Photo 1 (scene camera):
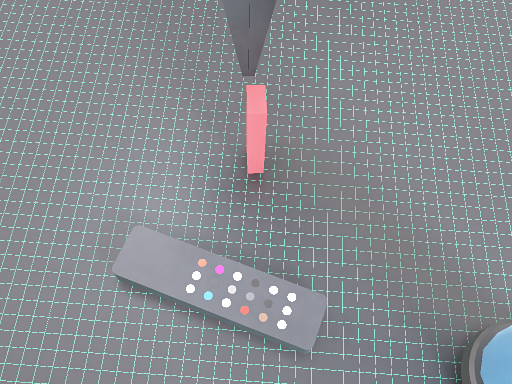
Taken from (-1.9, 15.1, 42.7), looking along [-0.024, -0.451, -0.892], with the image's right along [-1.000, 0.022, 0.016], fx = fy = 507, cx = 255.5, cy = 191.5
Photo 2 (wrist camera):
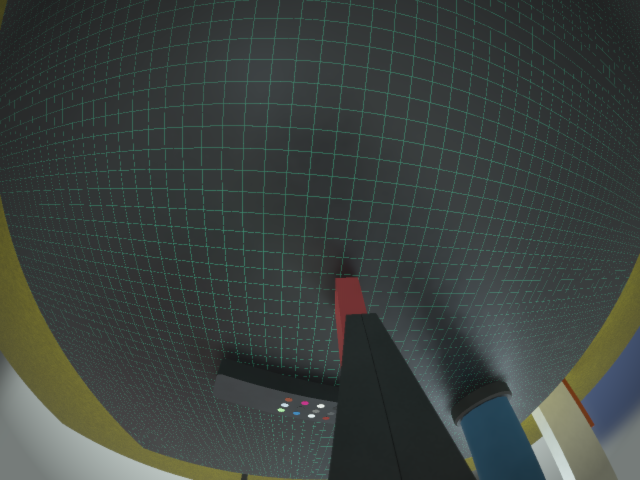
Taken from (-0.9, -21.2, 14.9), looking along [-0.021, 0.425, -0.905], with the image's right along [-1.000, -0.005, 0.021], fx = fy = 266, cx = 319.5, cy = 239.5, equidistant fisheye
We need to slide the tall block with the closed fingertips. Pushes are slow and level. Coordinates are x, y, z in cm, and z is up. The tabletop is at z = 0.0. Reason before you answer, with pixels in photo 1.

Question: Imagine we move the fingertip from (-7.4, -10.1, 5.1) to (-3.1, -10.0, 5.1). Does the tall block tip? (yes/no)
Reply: Center of mass: (255, 132)
Path: (304, 129) to (256, 130)
The push is 5.1 cm up, and the edge of the base is 0.8 cm past the center of mass.
Tipping takes table friction over about 0.2, and most tables have more.
Answer: yes
